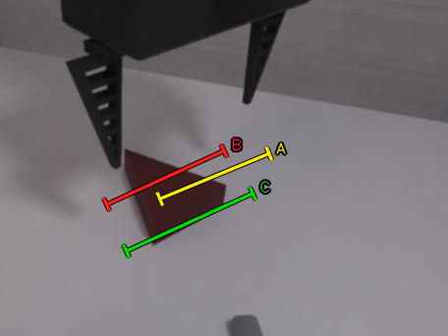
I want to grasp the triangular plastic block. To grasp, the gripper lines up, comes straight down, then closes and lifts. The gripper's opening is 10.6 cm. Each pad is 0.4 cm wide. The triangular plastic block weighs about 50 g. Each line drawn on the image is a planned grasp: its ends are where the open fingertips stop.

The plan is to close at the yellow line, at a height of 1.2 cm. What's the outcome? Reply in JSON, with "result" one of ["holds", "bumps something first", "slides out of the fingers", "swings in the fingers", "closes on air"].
{"result": "bumps something first"}
